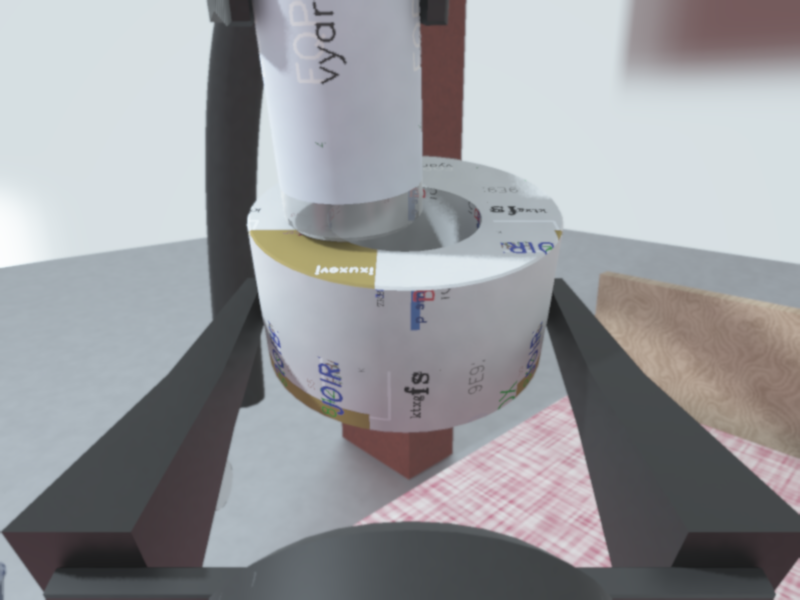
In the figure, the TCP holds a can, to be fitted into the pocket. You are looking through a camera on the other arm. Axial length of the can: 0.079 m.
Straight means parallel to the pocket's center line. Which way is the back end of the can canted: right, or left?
It's canted left.
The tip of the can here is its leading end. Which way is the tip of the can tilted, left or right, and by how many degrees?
Right, 2 degrees
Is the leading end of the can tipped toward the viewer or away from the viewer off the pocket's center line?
toward
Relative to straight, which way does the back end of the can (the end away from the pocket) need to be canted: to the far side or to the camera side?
Camera side
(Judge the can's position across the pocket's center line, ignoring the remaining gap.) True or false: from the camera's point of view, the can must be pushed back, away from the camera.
True
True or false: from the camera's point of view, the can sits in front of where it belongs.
True
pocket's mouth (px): (404,215)
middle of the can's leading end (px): (354,215)
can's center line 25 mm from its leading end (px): (347,133)
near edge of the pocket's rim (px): (408,251)
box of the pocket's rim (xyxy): [326, 186, 482, 251]
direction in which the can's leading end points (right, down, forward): [0.04, 0.86, 0.51]
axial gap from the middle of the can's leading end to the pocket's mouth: 1.2 mm
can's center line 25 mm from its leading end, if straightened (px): (350,134)
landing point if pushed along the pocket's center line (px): (354,218)
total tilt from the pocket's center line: 3°
